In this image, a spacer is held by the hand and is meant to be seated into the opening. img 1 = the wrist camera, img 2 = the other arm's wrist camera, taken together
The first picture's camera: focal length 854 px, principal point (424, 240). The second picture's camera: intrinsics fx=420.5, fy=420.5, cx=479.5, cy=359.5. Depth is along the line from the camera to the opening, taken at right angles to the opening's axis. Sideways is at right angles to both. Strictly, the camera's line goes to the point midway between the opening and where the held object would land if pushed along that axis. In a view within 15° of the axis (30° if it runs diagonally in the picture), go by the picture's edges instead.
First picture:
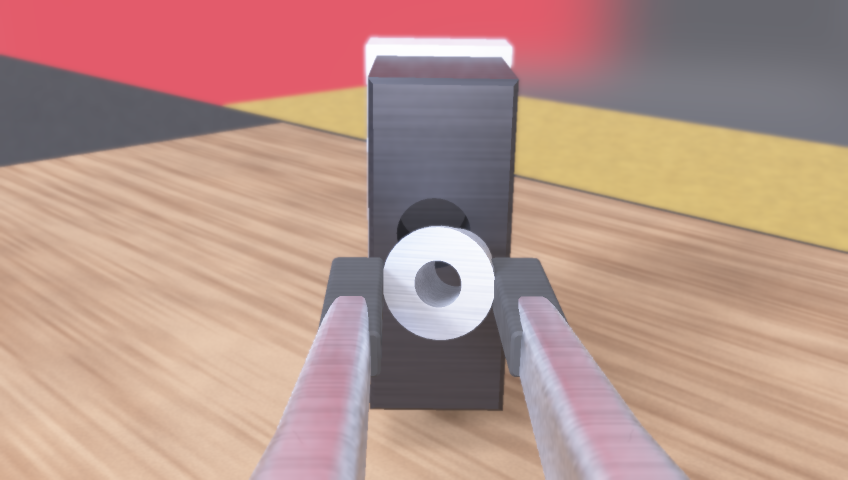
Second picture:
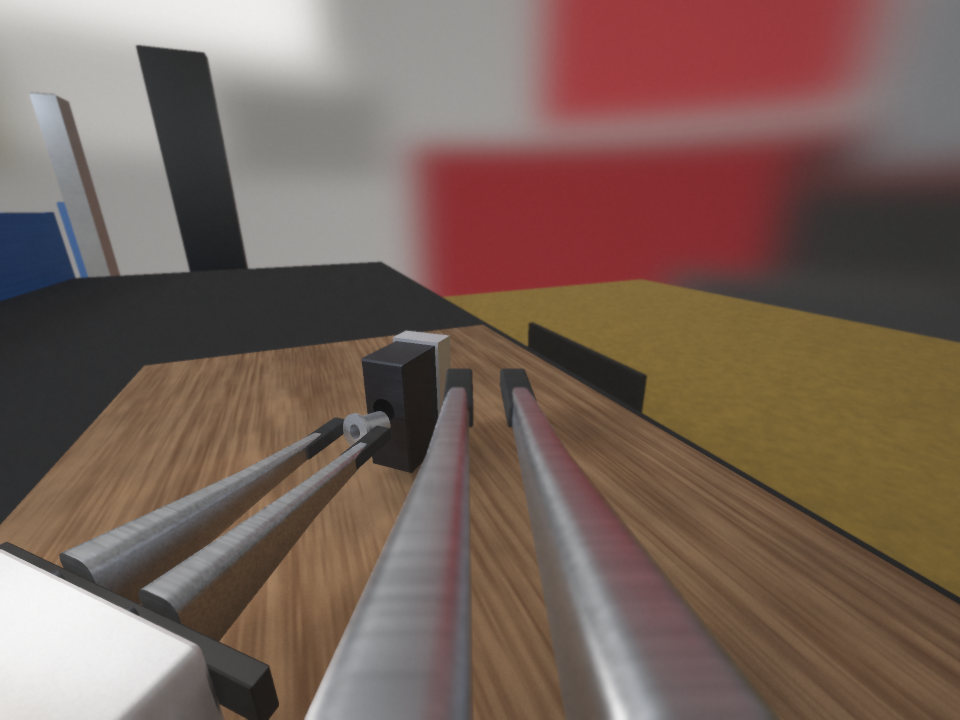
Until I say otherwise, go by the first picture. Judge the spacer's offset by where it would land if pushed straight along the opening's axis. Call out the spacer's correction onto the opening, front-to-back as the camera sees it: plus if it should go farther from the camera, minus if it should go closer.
-3.9 mm
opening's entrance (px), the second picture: (383, 410)
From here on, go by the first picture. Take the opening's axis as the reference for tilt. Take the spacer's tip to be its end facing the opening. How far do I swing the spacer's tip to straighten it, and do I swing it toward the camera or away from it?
12°, toward the camera
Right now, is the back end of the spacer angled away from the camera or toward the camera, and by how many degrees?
Toward the camera, 12 degrees
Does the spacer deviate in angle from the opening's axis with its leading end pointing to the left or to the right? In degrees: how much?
right, 10°
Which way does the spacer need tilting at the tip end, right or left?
Left
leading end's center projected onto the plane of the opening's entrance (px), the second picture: (389, 416)
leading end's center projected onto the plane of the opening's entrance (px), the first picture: (453, 250)
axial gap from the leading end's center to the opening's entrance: 8.9 mm
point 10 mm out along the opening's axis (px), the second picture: (373, 417)
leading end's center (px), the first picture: (455, 265)
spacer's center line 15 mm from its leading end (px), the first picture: (442, 279)
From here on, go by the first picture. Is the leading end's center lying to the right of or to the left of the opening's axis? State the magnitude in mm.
right, 3.8 mm
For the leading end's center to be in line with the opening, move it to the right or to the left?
left
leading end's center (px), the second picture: (381, 423)
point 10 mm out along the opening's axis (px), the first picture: (434, 250)
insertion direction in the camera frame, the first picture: [-0.01, -0.32, 0.95]
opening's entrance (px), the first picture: (433, 233)
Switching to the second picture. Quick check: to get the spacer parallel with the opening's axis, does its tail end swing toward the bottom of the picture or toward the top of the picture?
down
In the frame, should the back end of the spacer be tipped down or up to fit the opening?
down
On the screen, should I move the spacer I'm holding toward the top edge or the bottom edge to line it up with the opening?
top
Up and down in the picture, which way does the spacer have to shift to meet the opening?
Up
